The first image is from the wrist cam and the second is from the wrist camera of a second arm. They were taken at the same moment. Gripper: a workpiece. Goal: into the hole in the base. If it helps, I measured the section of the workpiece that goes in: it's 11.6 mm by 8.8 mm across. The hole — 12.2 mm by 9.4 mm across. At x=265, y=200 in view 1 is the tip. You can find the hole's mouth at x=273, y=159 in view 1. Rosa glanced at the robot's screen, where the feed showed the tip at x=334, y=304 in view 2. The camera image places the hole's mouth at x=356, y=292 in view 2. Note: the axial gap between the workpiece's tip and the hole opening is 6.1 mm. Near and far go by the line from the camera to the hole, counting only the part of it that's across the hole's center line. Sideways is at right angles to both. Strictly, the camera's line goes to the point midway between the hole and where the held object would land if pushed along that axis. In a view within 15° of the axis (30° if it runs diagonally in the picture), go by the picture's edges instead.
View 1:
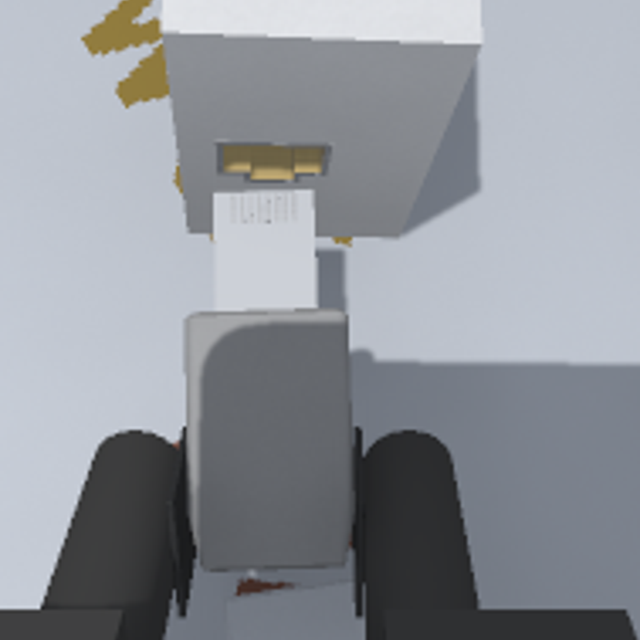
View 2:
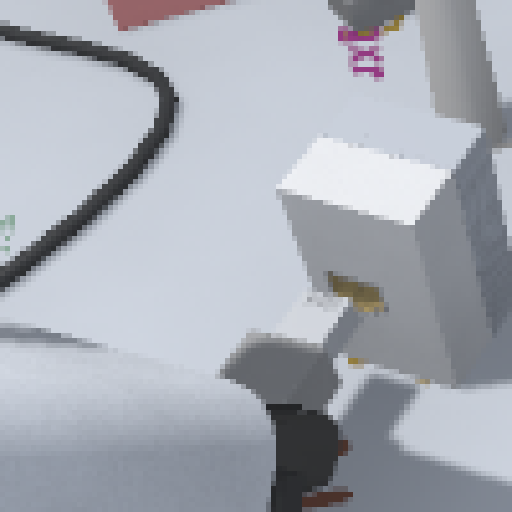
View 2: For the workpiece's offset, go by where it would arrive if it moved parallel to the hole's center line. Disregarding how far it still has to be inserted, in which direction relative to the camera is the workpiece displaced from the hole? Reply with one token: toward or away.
toward
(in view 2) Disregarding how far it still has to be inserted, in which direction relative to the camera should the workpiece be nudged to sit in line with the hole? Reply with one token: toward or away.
away
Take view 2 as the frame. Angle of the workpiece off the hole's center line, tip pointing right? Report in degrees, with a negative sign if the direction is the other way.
-1
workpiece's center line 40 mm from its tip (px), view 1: x=274, y=536
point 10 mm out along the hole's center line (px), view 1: x=273, y=238
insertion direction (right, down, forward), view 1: [-0.01, -0.99, 0.11]
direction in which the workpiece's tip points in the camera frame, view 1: [-0.03, -0.99, 0.11]
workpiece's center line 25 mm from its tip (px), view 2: x=270, y=392
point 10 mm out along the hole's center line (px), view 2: x=331, y=325
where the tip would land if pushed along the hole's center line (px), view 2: x=349, y=284
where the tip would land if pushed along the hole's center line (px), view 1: x=264, y=151
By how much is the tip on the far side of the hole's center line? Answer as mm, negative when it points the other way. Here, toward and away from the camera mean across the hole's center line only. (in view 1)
-2.1
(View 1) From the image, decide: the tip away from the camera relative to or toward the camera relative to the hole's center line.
toward
